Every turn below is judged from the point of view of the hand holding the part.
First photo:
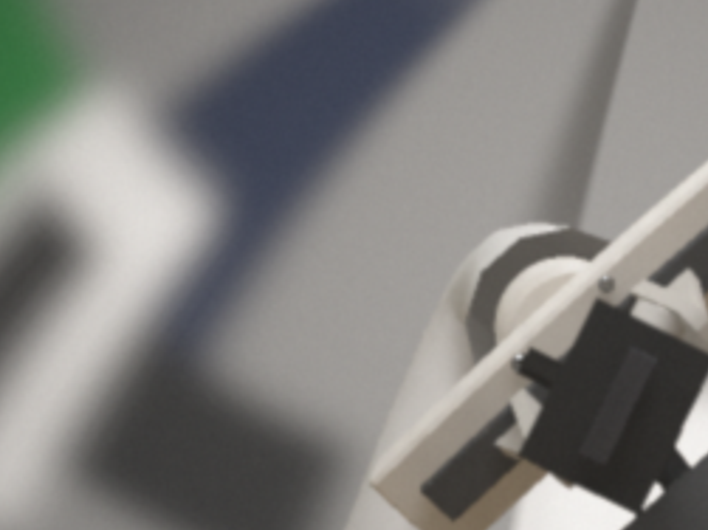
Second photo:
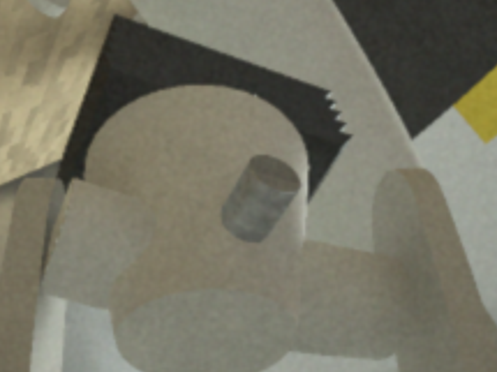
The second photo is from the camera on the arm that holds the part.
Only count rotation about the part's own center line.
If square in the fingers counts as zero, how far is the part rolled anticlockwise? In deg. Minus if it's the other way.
-21
